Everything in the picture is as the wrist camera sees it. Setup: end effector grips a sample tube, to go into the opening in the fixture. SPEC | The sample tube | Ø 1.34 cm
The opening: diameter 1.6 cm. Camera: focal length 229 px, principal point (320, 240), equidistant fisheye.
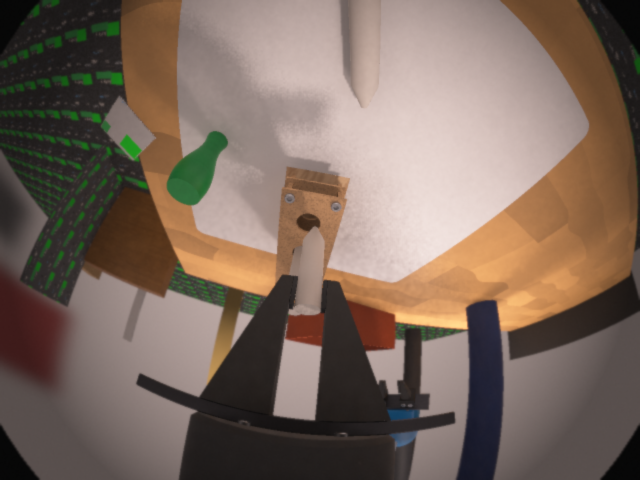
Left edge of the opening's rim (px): (296, 221)
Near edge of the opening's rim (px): (309, 213)
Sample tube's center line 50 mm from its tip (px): (308, 296)
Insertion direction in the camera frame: [0.07, -0.67, 0.74]
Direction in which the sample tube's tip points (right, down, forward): [0.05, -0.73, 0.68]
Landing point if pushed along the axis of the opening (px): (315, 228)
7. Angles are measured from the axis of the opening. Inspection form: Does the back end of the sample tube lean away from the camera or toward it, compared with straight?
The back end leans 5.4° away from the camera.
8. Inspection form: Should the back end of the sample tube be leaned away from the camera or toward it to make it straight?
The back end should be leaned 5.4° toward the camera.
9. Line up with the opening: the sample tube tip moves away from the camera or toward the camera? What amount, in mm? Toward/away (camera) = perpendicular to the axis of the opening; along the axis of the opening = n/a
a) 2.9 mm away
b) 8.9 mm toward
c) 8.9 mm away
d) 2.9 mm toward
d
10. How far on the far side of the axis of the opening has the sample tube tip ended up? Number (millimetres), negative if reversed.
+2.9
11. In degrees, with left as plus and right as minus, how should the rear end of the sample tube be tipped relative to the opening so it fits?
+1.7°
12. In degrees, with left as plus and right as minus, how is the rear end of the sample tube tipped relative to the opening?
-1.7°
